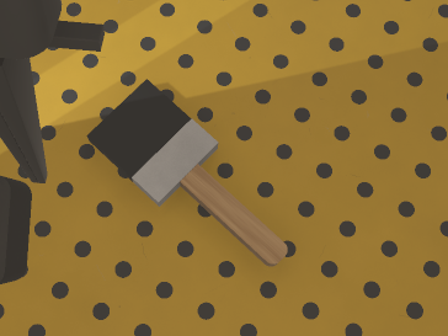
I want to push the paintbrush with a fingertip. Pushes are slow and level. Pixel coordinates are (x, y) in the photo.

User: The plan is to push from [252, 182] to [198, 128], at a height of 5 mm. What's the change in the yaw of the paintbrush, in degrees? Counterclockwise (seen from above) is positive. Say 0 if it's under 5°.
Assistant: 19
